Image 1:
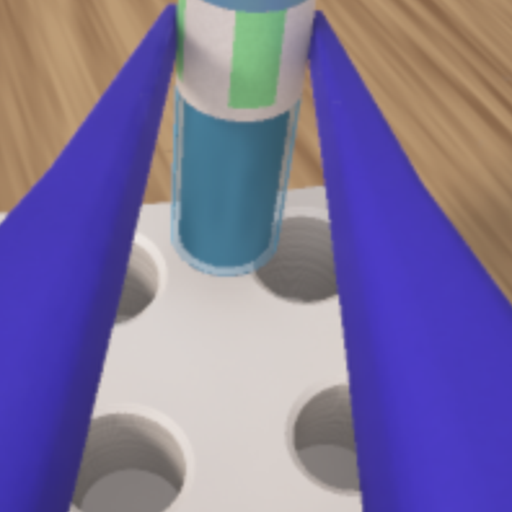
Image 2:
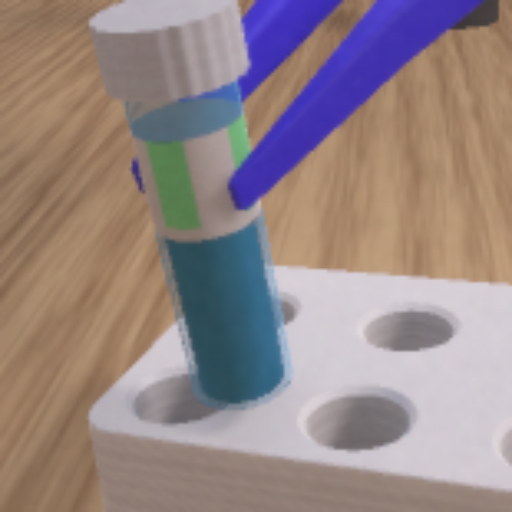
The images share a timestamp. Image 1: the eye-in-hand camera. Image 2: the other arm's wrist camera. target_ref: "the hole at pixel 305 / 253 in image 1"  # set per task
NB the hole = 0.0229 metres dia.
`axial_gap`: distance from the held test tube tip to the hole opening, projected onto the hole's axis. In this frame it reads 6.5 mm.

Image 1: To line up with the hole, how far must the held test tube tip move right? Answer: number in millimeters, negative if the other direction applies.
17.4

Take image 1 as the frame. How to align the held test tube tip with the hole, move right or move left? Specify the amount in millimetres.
17.4 mm right

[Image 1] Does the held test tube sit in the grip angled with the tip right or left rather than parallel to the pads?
left

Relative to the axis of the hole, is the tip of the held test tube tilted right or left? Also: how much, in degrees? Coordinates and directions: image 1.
0°

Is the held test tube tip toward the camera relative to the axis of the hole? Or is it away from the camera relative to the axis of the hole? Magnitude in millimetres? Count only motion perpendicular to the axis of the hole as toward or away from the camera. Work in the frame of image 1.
3.1 mm toward

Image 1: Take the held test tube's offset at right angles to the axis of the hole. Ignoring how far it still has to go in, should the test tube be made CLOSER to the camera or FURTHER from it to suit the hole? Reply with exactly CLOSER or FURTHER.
FURTHER

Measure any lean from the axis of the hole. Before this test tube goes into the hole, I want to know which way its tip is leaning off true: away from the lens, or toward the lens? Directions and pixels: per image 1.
Toward the lens

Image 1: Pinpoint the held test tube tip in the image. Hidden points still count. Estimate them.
x=224, y=238

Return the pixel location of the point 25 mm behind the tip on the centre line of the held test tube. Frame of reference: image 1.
x=232, y=152

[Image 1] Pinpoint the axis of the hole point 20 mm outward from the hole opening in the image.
x=317, y=197

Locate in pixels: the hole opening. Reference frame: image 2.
x=181, y=393

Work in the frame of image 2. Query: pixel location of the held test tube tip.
x=243, y=382

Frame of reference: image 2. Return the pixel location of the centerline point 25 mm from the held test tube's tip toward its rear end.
x=223, y=287

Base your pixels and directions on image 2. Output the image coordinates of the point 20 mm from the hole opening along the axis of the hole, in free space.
x=170, y=317

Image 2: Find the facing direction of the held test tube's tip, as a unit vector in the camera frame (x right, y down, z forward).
[0.15, 0.88, 0.45]

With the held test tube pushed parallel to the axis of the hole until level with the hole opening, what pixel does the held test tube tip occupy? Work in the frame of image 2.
x=246, y=407

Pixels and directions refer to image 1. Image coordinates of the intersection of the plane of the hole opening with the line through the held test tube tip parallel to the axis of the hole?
x=223, y=255

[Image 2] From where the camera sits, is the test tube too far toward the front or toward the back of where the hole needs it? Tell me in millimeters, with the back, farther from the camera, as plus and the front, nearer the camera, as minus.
-10.4 mm
